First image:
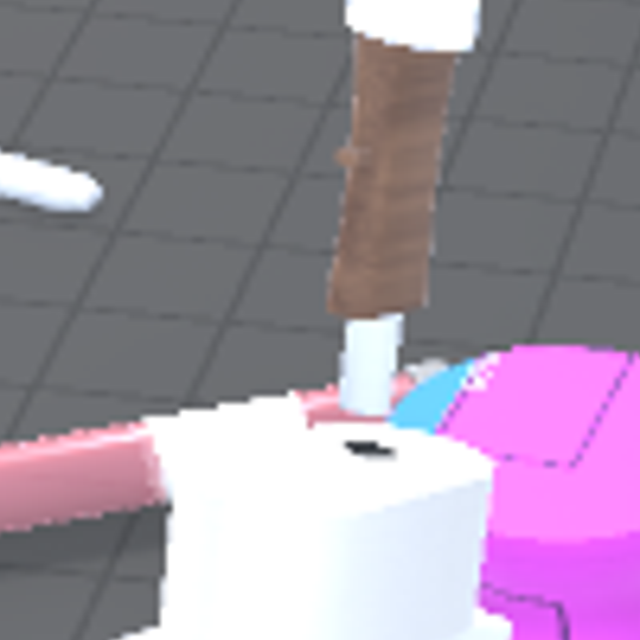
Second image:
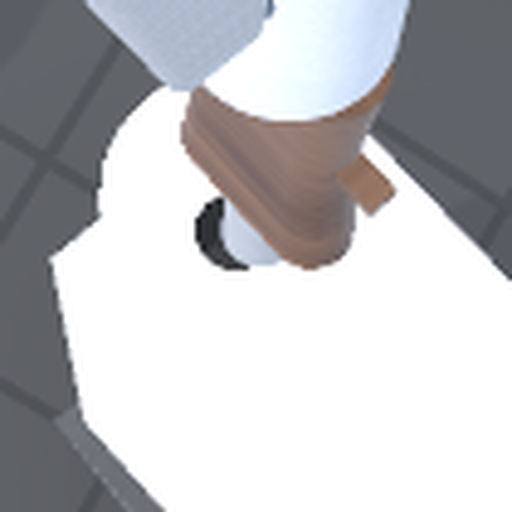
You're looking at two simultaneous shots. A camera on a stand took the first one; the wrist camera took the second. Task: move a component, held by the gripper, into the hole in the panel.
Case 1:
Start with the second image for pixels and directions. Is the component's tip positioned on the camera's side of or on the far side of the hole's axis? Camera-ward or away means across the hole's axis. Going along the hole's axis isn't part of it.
camera's side
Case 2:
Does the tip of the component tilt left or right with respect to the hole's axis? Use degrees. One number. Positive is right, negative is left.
-2
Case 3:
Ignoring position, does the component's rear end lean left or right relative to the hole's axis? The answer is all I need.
right
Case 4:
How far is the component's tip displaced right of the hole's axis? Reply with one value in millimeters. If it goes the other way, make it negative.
+2.0
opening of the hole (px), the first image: (370,449)
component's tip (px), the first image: (364,407)
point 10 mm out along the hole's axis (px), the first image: (380,369)
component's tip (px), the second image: (260,232)
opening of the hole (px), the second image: (236,231)
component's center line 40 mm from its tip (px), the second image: (284,46)
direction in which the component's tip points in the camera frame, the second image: [-0.03, 0.28, 0.96]
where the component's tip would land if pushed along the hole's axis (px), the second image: (259,254)
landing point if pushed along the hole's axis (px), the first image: (358,453)
